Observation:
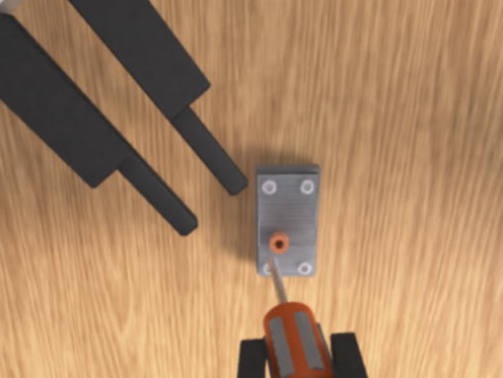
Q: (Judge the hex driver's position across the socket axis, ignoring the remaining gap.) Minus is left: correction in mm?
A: 4.0 mm

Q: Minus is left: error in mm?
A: -4.0 mm

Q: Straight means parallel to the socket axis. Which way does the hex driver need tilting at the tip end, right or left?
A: Right

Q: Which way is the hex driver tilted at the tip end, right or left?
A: Left

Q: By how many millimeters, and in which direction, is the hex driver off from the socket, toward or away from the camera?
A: 4.9 mm away from the camera

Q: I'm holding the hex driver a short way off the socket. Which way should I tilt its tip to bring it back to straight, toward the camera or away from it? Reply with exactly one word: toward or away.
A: away

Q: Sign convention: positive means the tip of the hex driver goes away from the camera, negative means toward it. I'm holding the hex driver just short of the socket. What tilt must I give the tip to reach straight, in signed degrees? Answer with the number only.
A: 17
